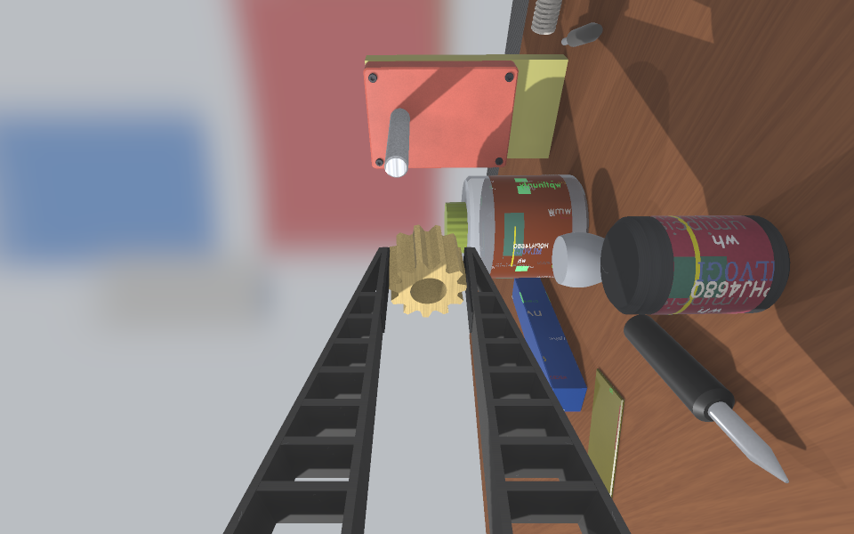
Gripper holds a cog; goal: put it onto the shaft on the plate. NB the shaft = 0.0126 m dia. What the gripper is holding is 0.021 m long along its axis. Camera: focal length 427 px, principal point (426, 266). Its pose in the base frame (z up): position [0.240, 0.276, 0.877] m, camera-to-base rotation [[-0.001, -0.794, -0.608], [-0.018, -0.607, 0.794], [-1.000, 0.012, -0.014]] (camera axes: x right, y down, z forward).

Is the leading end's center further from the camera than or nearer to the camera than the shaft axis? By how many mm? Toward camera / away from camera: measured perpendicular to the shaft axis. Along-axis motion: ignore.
0.5 mm further
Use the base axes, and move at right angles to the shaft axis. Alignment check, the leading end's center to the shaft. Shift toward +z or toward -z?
+z
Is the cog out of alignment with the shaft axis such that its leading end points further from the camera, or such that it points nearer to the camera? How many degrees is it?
2° nearer
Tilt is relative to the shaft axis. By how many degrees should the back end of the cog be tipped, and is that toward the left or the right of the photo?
3°, toward the left.
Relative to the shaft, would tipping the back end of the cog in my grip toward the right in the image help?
No
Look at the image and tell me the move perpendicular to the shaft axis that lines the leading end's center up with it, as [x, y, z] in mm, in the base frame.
[1.2, -0.1, 13.8]
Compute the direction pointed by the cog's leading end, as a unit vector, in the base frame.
[0.09, 0.99, 0.05]
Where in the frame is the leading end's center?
(424, 253)
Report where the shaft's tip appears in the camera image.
(396, 167)
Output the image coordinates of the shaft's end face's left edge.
(386, 167)
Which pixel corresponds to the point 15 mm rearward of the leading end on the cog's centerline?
(427, 279)
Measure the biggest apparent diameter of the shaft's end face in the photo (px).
21
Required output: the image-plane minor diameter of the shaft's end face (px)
19
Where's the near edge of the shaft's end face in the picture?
(396, 158)
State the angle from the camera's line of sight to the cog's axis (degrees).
41
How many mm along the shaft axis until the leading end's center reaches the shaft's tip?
69.2 mm
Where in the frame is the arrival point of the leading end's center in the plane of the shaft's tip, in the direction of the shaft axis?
(422, 169)
